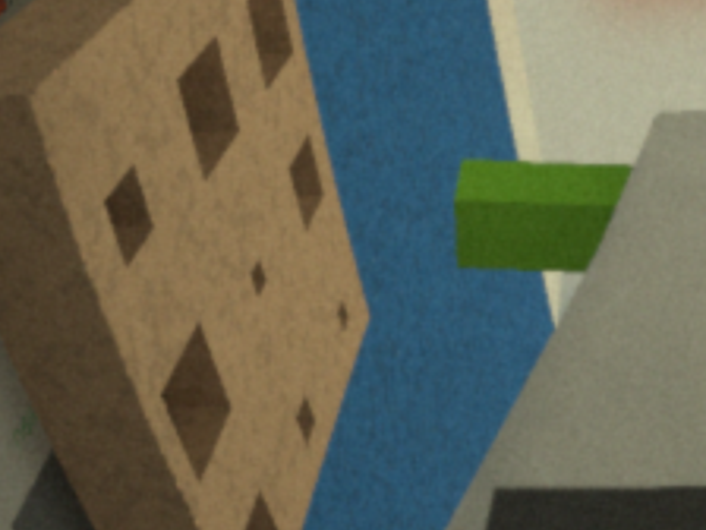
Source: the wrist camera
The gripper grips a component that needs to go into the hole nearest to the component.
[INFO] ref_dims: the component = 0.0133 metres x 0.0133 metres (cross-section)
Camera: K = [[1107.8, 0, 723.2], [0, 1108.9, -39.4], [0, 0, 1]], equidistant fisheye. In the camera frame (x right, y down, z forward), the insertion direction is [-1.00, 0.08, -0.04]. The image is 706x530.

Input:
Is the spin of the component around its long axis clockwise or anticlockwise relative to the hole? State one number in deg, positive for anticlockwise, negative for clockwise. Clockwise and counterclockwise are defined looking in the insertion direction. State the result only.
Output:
0.0
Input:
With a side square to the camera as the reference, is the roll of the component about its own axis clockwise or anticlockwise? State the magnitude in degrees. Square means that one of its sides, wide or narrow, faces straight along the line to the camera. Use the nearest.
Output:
Anticlockwise, 32.3°
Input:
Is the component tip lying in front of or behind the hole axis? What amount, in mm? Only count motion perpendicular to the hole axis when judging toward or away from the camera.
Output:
Behind, 1.4 mm
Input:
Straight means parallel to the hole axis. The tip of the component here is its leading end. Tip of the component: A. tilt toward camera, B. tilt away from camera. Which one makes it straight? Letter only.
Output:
B
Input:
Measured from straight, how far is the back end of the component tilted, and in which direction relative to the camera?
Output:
6.7°, away from the camera
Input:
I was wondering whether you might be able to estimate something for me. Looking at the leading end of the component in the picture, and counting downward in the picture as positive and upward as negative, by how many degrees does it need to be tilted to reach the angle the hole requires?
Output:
+5.6°
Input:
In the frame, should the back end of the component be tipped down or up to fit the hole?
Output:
up
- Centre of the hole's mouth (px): (129, 215)
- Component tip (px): (459, 212)
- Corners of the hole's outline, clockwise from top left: (133, 162), (154, 227), (126, 268), (103, 201)
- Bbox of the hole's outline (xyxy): [103, 162, 154, 268]
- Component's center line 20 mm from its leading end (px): (578, 217)
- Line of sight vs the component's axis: 84.5°
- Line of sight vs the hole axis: 60.9°
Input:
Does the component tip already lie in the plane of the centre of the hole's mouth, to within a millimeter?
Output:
No
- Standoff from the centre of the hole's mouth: 61.8 mm
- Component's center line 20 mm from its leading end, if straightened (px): (577, 205)
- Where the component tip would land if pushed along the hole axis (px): (133, 222)
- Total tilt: 8.7°
